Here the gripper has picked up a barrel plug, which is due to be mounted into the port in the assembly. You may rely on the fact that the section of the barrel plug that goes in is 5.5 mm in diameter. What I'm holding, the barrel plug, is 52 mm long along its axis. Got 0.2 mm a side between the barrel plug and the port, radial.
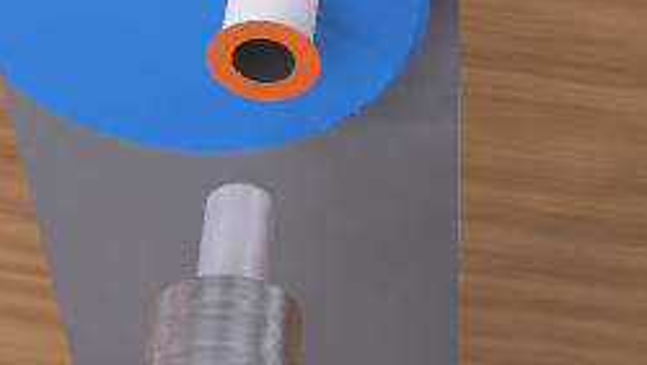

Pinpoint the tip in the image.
[241, 196]
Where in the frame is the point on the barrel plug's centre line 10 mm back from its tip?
[229, 306]
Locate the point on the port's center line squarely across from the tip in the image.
[241, 195]
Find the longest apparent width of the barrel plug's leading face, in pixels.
47 px
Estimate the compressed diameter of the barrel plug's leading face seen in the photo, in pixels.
28 px
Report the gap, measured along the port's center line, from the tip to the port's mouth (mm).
15 mm
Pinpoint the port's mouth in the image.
[263, 60]
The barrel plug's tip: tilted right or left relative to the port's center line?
left
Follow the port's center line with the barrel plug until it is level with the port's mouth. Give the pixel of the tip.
[263, 61]
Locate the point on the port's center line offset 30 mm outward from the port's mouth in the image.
[213, 364]
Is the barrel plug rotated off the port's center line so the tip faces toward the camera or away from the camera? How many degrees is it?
toward, 2°
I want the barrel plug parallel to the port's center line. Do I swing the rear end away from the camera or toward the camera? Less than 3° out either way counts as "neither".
neither
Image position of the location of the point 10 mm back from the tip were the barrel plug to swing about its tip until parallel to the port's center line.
[223, 303]
